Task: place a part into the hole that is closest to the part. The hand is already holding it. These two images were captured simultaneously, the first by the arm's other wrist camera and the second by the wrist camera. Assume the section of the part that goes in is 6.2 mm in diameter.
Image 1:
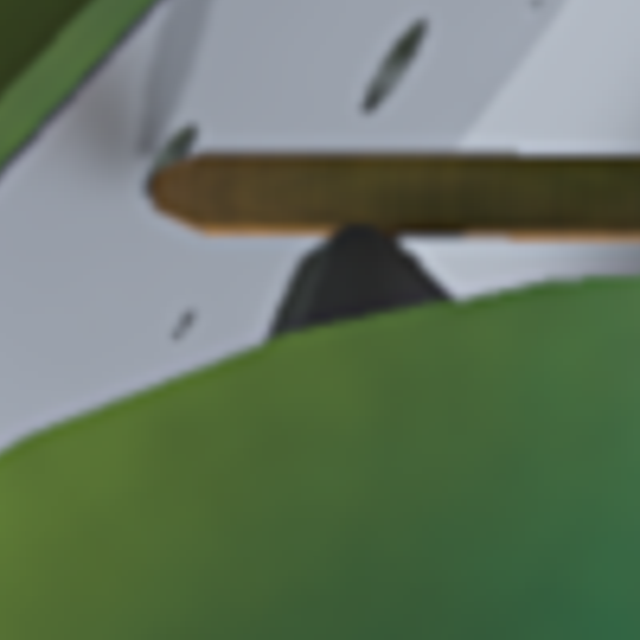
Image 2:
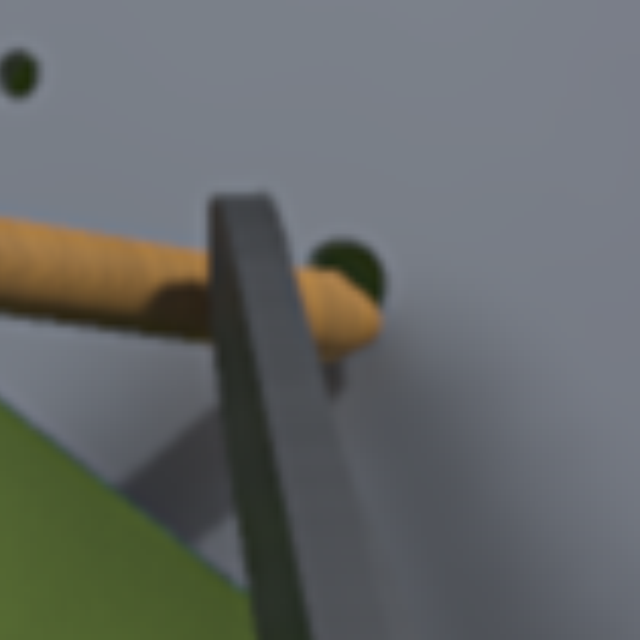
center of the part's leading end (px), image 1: x=158, y=191
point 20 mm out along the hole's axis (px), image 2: x=269, y=224

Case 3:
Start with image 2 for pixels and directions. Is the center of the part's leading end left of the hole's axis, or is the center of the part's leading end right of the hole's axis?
right

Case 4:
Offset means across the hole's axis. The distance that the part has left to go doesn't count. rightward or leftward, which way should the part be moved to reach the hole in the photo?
leftward

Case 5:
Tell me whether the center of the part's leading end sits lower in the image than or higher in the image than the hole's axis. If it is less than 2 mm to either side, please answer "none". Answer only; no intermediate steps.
lower

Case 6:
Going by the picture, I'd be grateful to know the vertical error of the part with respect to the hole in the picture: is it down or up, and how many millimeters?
Down, 3.3 mm
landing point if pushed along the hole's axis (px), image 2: x=370, y=326
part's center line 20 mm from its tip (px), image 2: x=156, y=290
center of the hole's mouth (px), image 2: x=344, y=281
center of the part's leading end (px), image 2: x=365, y=322
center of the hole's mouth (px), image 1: x=170, y=160
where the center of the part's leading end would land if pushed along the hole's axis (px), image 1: x=142, y=180
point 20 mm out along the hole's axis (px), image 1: x=392, y=308

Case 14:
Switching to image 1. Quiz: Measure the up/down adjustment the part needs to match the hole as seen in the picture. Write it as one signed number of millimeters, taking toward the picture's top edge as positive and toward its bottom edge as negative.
+2.4 mm

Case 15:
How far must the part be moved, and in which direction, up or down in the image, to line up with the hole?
2.4 mm up
